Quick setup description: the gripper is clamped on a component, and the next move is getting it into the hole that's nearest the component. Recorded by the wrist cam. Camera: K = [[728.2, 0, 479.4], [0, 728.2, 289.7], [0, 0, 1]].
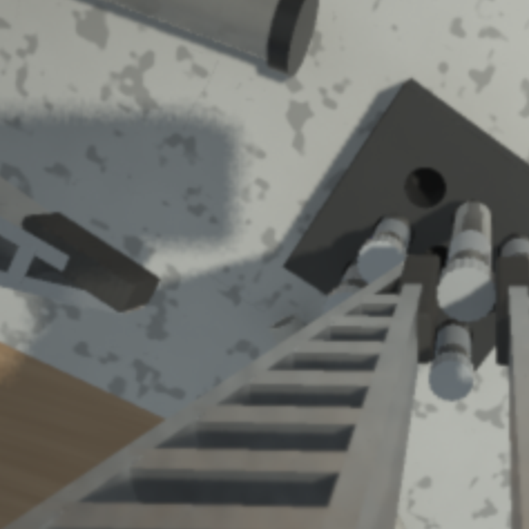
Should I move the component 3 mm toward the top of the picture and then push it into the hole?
No. That move goes the wrong way. Swing the component's tail end 3 degrees toward the top of the picture, pivoting on its tip. Move the component 3 mm toward the bottom of the picture. Then guide it straight in.

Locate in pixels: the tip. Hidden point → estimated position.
(473, 217)

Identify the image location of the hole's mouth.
(472, 220)

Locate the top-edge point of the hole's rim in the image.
(472, 200)

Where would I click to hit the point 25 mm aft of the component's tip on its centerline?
(470, 249)

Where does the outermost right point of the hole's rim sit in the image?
(492, 220)

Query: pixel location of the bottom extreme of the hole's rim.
(472, 240)

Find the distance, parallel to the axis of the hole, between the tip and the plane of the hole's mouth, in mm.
Unclear when looking along the axis: roughly 4 to 25 mm. A look from the side would settle it.

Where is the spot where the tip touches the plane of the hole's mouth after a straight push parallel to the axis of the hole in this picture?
(473, 208)

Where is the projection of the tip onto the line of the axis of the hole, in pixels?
(472, 229)
